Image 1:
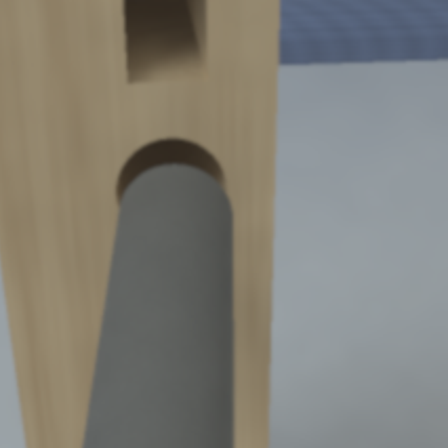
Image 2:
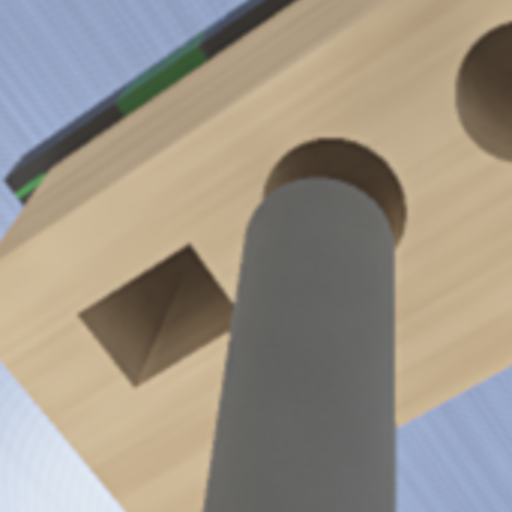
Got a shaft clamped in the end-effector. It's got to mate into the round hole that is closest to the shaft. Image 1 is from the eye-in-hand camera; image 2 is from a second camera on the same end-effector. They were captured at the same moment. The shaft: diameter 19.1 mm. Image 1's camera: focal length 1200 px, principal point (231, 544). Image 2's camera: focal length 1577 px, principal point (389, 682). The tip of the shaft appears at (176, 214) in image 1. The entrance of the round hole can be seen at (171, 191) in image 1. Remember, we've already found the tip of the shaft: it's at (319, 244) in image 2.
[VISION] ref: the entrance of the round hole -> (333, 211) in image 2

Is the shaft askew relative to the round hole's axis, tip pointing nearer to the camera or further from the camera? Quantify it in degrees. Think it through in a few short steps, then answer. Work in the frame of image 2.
If it were straight, the shaft would be seen about 22° from end-on
It's seen about 26° from end-on
Its rear end leans 26 - 22 = 4° further from the camera, so its tip points nearer to the camera
=> 4° nearer

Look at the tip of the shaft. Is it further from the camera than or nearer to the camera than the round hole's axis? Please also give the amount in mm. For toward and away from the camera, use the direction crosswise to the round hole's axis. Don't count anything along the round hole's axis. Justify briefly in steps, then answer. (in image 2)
Image 2: tip at (319, 244), round hole at (333, 211)
Image 1: tip at (176, 214), round hole at (171, 191)
Let g be the gap along the axis, d the offset away from image 2's camera, and s the offset to the right in image 2
s ≈ -0.7 mm
In image 2 it looks 4.4 mm out along the axis: 0.35 g + 0.94 d = 4.4
In image 1 it looks 3.7 mm out along the axis: 0.42 g - 0.74 d + 0.52 s = 3.7
Solving: g = 10.8 mm, d = 0.7 mm
=> 0.7 mm further

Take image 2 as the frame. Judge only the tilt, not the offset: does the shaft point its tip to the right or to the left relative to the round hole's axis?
left
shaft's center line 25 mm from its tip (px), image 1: (170, 290)
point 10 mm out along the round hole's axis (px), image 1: (175, 217)
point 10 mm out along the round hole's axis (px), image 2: (326, 238)
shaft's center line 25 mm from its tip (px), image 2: (312, 343)
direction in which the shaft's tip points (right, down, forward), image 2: [0.00, -0.66, 0.75]
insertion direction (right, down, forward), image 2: [0.06, -0.59, 0.80]
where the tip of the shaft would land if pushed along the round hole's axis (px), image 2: (327, 214)
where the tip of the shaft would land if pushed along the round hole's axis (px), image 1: (171, 186)
